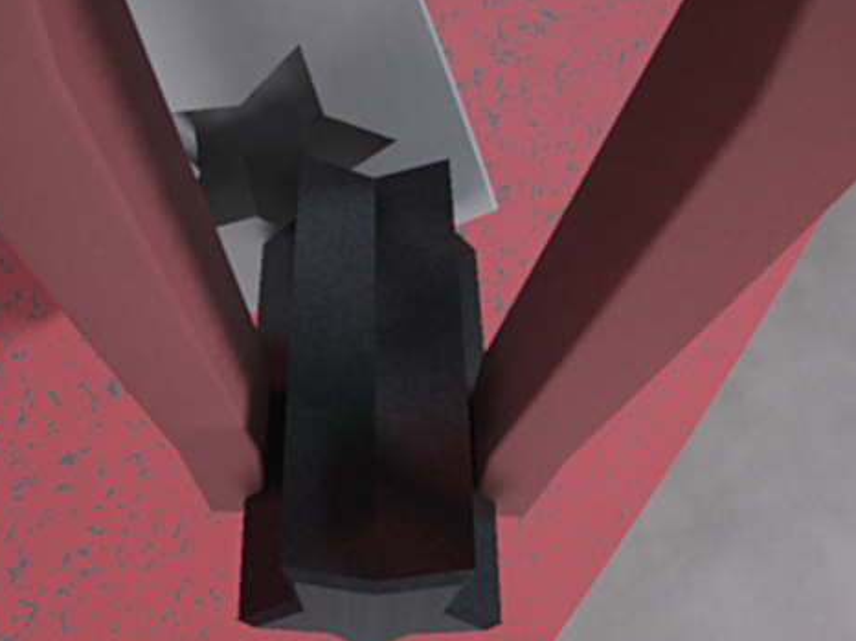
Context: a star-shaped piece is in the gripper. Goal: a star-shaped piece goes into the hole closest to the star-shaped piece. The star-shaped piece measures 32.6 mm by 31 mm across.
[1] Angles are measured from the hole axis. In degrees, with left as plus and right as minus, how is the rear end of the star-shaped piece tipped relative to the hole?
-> +14°

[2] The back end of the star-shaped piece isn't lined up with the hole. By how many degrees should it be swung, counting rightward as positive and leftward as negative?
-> +14°

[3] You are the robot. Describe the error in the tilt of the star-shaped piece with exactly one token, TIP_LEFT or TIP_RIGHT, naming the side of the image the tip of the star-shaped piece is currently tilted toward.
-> TIP_RIGHT

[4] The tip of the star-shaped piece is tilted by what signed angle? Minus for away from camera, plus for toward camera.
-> +9°

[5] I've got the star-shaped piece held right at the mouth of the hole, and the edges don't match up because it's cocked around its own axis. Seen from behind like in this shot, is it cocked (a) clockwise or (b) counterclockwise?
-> a

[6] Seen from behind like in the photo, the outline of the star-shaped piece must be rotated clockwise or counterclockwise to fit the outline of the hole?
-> counterclockwise

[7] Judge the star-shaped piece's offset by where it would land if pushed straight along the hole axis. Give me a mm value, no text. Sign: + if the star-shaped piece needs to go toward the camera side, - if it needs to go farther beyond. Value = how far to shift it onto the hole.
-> 13

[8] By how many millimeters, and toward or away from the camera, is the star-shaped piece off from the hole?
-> 13 mm away from the camera.

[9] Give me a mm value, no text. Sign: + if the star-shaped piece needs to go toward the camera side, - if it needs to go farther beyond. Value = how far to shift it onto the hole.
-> 13

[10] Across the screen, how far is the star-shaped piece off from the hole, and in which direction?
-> 11 mm to the right

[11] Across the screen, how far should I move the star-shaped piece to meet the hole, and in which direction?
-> 11 mm to the left
